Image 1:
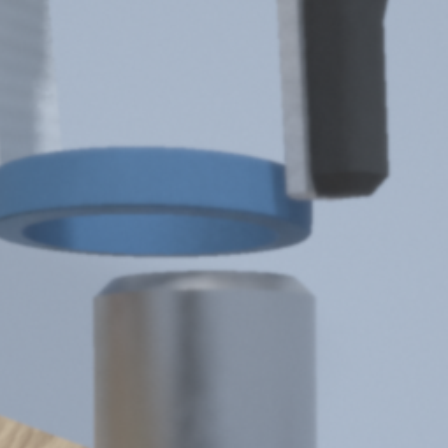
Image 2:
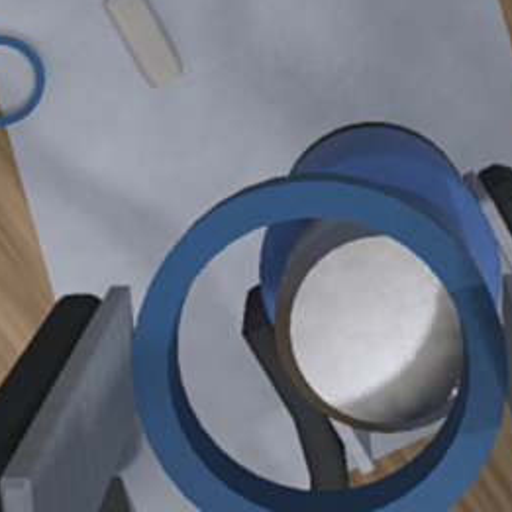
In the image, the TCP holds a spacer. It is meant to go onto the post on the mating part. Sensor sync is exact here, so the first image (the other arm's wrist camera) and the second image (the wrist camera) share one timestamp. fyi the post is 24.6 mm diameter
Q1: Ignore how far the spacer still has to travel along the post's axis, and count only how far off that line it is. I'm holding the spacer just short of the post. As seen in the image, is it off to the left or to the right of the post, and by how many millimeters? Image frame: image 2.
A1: To the left, 6.9 mm
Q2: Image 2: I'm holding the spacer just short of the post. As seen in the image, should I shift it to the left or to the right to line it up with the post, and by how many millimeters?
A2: To the right, 6.9 mm
